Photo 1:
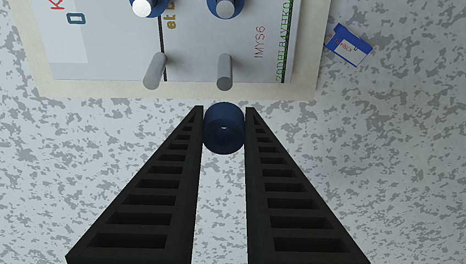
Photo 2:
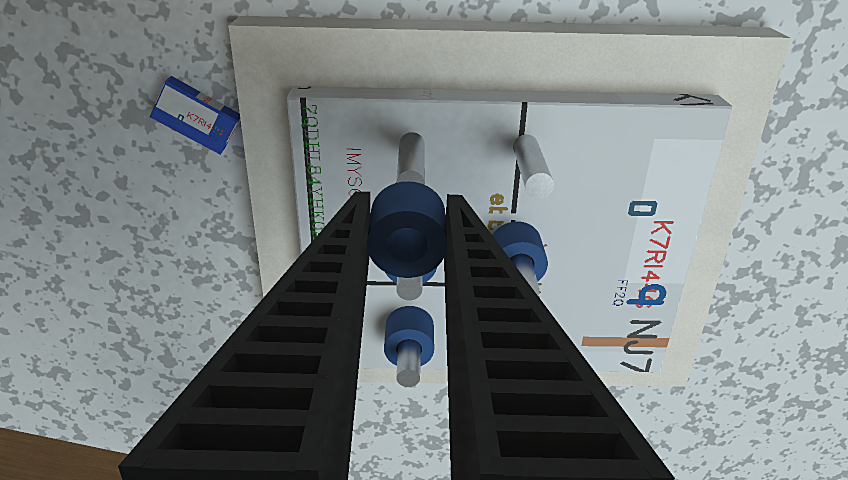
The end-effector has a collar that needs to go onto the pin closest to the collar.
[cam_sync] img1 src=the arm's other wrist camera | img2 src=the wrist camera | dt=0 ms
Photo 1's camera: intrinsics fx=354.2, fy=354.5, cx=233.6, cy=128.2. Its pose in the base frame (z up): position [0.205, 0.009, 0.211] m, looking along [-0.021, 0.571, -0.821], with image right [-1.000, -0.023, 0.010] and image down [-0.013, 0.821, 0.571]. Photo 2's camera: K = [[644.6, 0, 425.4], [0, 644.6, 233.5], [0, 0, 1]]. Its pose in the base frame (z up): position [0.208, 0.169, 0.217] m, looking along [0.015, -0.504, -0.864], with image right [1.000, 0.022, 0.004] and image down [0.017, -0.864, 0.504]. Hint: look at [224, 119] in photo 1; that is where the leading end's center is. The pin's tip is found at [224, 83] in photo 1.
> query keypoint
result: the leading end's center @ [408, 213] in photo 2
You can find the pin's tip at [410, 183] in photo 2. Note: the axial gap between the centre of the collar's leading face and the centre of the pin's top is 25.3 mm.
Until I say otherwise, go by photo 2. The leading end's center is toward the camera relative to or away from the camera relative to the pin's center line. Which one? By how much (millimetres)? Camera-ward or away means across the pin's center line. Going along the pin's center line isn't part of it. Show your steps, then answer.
Photo 2: leading end at [408, 213], pin at [410, 183]
Photo 1: leading end at [224, 119], pin at [224, 83]
Let g be the gap along the axis, d the offset away from photo 2's camera, and s the offset to the right in photo 2
s ≈ -0.3 mm
In photo 2 it looks 7.2 mm out along the axis: 0.44 g + 0.9 d = 7.2
In photo 1 it looks 15.5 mm out along the axis: 0.46 g - 0.89 d - 0.01 s = 15.5
Solving: g = 25.3 mm, d = -4.4 mm
Final answer: toward, 4.4 mm

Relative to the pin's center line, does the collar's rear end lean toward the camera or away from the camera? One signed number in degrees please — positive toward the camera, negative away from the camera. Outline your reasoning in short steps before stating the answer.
If it were straight, the collar would be seen about 28° from end-on
It's seen about 31° from end-on
Its rear end leans 31 - 28 = 3° away from the camera, so its leading end points toward the camera
Final answer: -3

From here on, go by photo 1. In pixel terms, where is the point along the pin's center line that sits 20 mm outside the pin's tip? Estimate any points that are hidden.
[224, 104]

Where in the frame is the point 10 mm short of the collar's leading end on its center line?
[223, 131]

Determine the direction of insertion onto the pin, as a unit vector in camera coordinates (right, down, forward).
[-0.01, -0.57, 0.82]

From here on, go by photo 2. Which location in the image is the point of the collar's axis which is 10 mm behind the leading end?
[407, 236]

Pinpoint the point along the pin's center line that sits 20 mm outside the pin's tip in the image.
[409, 218]

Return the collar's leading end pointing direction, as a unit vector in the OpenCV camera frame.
[-0.01, -0.54, 0.84]

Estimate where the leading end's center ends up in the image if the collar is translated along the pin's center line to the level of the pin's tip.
[410, 169]

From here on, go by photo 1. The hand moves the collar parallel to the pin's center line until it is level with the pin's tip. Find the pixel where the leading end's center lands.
[224, 91]
